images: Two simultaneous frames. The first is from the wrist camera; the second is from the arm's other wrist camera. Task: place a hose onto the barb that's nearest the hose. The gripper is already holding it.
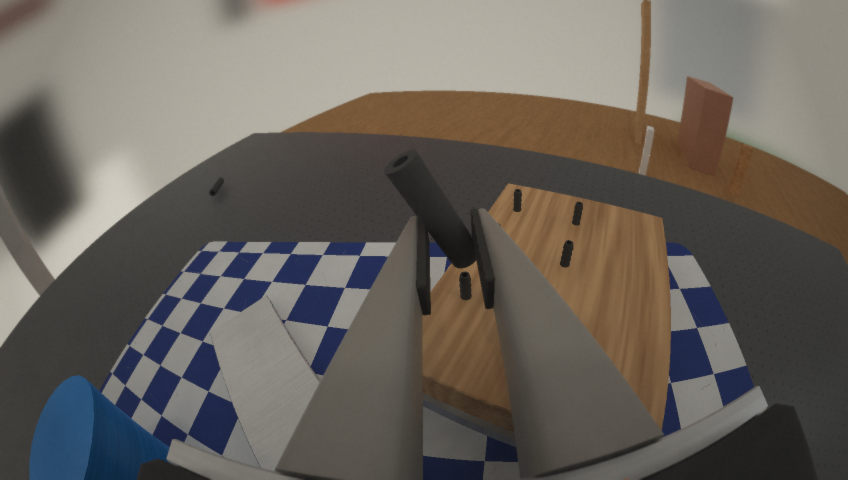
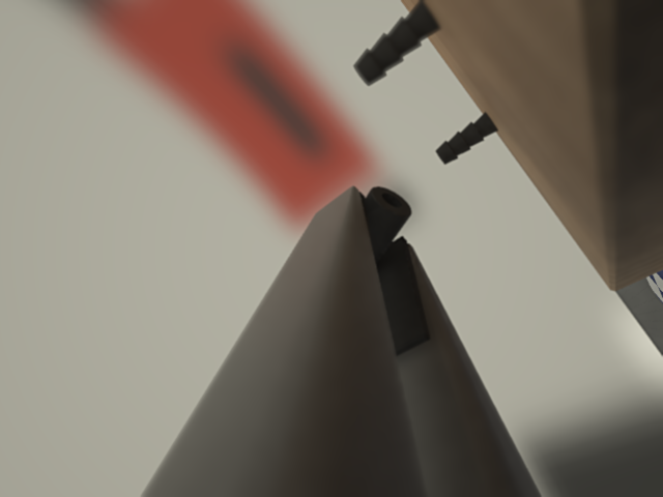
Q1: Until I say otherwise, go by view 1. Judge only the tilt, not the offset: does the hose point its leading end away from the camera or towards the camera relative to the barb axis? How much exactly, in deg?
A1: away, 3 degrees
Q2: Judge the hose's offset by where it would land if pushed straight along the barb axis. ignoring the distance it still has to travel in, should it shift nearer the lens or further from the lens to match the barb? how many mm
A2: further from the lens, 4 mm
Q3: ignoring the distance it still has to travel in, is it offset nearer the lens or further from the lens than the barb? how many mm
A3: nearer the lens, 4 mm
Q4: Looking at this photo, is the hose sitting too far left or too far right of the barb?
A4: It's sitting too far right.
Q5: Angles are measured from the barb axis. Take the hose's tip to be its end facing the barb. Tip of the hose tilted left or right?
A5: Right
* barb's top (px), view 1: (464, 274)
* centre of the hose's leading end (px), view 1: (466, 256)
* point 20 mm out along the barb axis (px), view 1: (461, 232)
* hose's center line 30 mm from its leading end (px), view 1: (419, 188)
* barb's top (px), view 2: (440, 157)
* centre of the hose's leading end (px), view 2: (392, 200)
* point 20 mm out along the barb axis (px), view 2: (366, 210)
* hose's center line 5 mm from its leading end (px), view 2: (380, 217)
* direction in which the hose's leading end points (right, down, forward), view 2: [0.44, -0.72, -0.54]
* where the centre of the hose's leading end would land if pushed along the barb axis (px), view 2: (443, 164)
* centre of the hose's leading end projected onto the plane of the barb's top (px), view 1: (467, 282)
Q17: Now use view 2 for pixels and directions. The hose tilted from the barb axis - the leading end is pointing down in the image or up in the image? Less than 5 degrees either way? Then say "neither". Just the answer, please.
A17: up
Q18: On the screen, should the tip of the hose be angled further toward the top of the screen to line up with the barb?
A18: No
